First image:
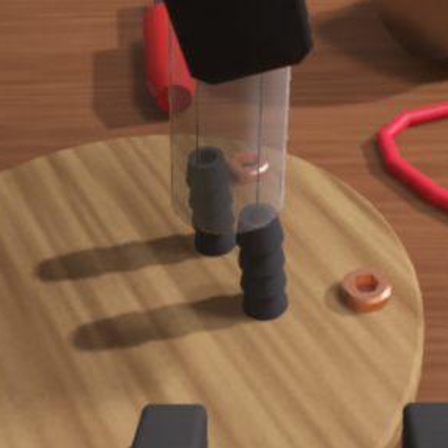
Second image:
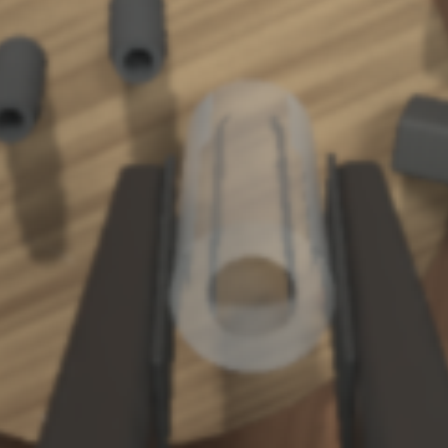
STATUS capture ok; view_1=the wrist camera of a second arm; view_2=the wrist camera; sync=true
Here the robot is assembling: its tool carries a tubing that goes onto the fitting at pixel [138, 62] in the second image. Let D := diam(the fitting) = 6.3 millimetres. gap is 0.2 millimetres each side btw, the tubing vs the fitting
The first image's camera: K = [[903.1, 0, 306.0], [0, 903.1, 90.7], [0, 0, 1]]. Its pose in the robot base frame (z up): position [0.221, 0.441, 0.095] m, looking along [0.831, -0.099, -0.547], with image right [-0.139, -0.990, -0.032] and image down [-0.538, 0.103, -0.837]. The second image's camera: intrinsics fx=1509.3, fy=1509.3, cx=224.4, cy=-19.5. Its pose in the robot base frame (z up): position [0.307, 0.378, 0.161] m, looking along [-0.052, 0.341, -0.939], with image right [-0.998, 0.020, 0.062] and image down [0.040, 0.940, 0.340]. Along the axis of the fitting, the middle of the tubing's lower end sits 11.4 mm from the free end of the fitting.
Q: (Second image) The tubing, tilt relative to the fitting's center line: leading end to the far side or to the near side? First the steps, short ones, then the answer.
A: If it were straight, the tubing would be seen about 26° from end-on
It's seen about 20° from end-on
Its back end leans 26 - 20 = 6° to the near side, so its leading end points to the far side
Answer: Far side
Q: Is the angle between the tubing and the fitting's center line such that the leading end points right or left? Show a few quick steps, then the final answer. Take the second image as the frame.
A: Leading end at [250, 139]
30 mm back along its center line: [252, 277]
If it were straight, that would be at [280, 311]
The difference has a component of 25.5 px left
At about 13.14 px/mm, that's 25.5 / 13.14 = 1.9 mm
Its back end leans asin(1.9 / 30) = 4° that way, so its leading end points right
Answer: Right
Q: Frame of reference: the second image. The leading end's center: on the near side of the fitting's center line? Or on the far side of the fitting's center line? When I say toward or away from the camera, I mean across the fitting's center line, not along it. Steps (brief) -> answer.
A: The second image: leading end at [250, 139], fitting at [138, 62]
The first image: leading end at [227, 201], fitting at [258, 215]
Let g be the gap along the axis, d the offset away from the second image's camera, and s the offset to the right in the second image
s ≈ 10.1 mm
In the second image it looks 7.6 mm out along the axis: 0.39 g + 0.92 d - 0.08 s = 7.6
In the first image it looks 1.8 mm out along the axis: 0.76 g - 0.07 d - 0.65 s = 1.8
Solving: g = 11.4 mm, d = 4.3 mm
Answer: Far side
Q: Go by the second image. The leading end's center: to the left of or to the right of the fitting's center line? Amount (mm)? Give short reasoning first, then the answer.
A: Leading end at [250, 139], fitting at [138, 62]
Gap along the axis ≈ 11.4 mm
Pushed straight on, it lands at [241, 90]
Its miss has a component of 99.8 px right
Scale that way ≈ 9.86 px/mm
Offset = 99.8 / 9.86 = 10.1 mm
Answer: 10.1 mm right
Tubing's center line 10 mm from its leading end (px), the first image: [228, 122]
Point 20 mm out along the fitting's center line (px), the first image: [247, 81]
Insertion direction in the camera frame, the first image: [0.03, 0.84, 0.55]
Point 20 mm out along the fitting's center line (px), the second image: [140, 150]
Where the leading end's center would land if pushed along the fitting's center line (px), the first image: [235, 277]
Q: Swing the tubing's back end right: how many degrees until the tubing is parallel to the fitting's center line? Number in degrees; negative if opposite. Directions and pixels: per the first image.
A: -6
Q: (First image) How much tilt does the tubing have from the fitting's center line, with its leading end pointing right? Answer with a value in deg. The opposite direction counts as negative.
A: -6
